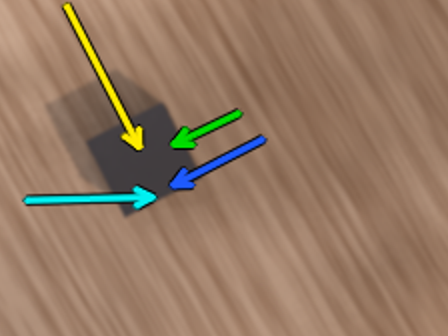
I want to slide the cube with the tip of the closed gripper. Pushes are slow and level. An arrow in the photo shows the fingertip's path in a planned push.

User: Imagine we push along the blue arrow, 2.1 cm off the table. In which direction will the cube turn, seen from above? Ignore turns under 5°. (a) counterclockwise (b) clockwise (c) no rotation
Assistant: b
